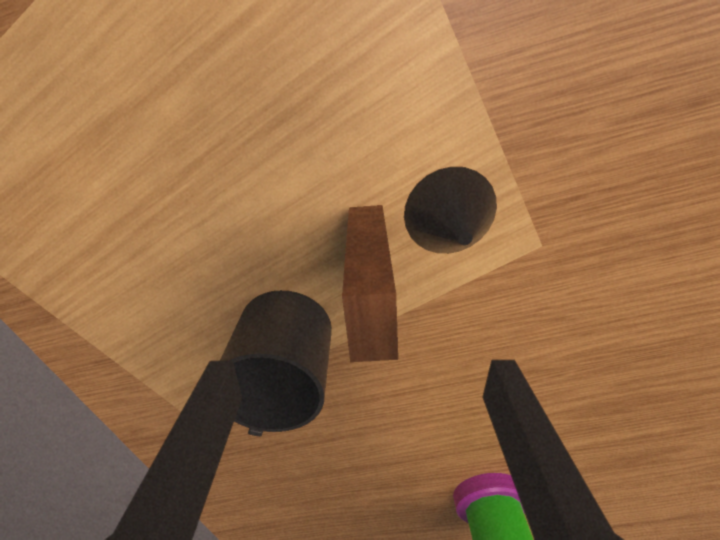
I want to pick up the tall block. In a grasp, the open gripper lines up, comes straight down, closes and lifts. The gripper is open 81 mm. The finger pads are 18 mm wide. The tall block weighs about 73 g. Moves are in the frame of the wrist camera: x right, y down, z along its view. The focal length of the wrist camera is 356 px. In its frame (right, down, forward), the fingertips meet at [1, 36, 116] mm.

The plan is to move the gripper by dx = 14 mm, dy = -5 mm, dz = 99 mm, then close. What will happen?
It's held firmly, and lifts cleanly.
